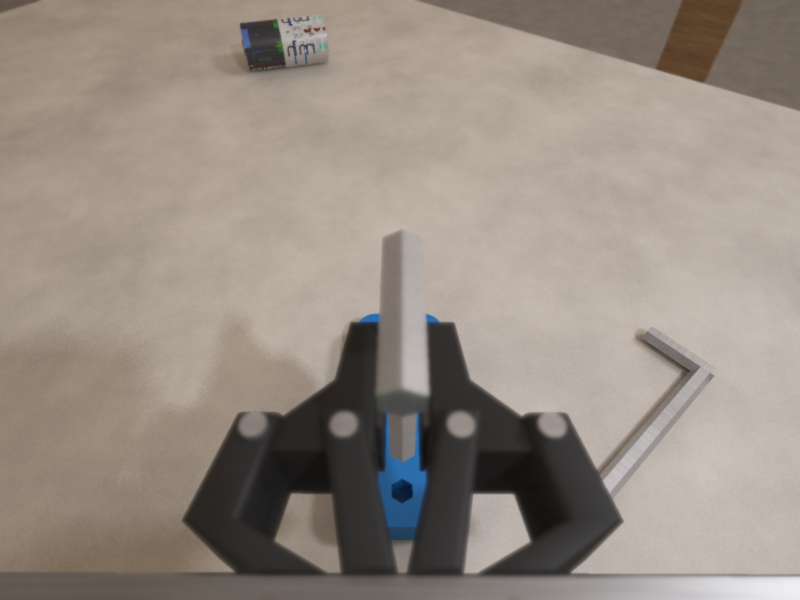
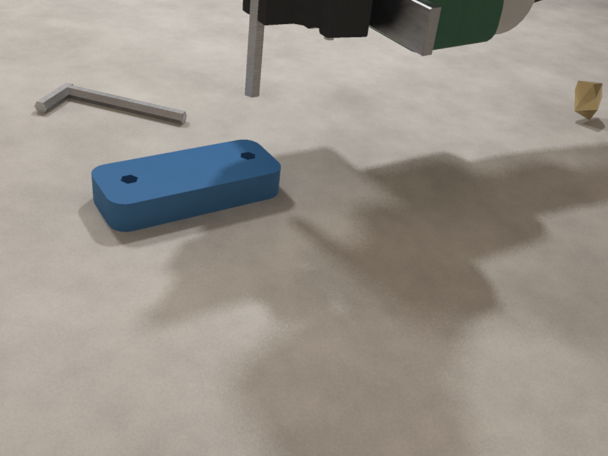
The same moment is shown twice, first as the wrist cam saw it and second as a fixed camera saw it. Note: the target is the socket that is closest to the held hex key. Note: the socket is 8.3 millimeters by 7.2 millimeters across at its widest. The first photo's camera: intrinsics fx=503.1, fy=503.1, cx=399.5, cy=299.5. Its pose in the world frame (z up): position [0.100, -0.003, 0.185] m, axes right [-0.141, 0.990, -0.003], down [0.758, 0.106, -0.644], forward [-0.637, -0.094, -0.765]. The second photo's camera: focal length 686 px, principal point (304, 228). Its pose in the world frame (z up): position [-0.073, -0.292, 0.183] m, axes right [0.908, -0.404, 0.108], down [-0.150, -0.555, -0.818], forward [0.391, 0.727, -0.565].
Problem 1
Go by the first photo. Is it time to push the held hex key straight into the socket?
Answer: Yes. It's lined up and straight, so guide it straight in.
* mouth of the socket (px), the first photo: (402, 490)
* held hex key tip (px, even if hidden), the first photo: (402, 449)
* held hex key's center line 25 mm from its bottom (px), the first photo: (402, 407)
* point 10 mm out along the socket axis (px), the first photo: (402, 479)
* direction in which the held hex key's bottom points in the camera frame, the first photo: [0.00, 0.64, 0.76]
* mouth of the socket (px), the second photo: (247, 155)
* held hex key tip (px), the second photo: (252, 94)
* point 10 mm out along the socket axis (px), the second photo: (249, 138)
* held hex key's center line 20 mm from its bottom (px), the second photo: (254, 54)
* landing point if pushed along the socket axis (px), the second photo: (247, 155)
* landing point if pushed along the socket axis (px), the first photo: (402, 490)
